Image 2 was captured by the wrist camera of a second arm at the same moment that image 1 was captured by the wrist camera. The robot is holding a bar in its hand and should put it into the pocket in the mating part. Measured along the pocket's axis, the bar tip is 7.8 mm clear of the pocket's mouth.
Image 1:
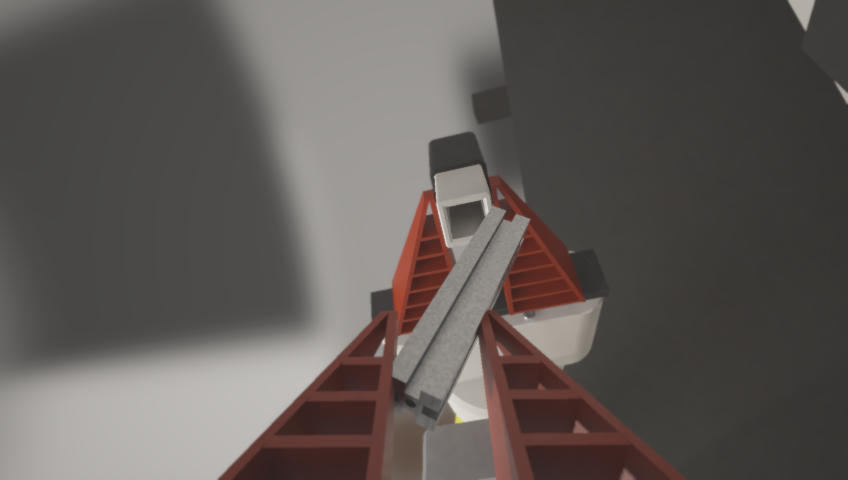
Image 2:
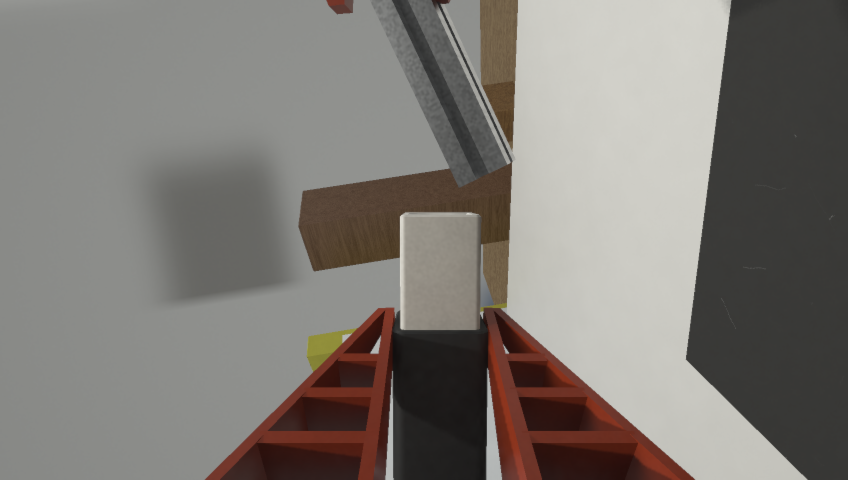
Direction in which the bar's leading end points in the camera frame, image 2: [0.44, 0.90, 0.09]
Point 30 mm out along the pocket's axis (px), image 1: [480, 284]

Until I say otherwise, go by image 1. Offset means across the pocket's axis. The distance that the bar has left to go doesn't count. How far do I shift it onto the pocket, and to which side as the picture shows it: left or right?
9.4 mm to the left

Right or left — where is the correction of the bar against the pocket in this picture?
Left
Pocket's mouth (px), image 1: [467, 221]
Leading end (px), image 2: [488, 173]
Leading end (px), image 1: [506, 227]
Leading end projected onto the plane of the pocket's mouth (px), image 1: [501, 214]

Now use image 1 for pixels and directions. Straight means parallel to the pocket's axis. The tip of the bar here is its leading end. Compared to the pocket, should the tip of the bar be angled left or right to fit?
Left.

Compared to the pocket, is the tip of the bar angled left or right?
Right.
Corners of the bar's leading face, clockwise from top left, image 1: [492, 205], [530, 219], [520, 249], [484, 236]
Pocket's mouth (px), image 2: [439, 213]
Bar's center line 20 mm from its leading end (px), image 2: [443, 77]

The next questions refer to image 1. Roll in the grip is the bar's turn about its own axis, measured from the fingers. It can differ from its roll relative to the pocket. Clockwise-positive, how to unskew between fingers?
-8°

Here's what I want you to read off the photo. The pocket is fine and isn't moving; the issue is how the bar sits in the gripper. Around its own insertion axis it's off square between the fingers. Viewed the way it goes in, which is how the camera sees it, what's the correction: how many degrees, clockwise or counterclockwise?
8 degrees counterclockwise
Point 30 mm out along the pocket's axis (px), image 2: [439, 54]
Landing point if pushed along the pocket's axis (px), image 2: [487, 213]

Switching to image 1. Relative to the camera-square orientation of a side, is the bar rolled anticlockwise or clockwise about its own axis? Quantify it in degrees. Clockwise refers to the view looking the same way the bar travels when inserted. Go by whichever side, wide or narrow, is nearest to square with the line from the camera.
10° anticlockwise

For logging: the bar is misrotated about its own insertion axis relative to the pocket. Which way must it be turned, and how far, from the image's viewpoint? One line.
counterclockwise 22 degrees

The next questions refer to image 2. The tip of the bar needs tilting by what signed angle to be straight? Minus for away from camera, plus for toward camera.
+3°

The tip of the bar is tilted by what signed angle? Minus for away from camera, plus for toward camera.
-3°
